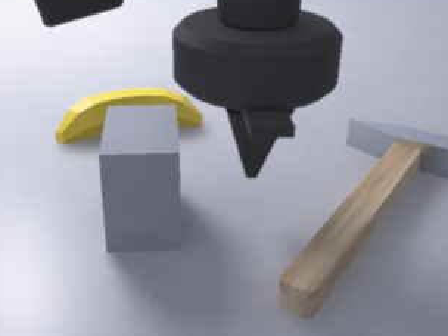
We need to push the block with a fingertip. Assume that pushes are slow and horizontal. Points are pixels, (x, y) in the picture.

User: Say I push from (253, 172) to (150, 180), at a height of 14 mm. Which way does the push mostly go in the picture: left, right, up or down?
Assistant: left

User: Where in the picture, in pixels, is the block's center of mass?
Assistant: (142, 174)

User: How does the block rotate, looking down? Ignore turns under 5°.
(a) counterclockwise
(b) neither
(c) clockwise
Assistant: a
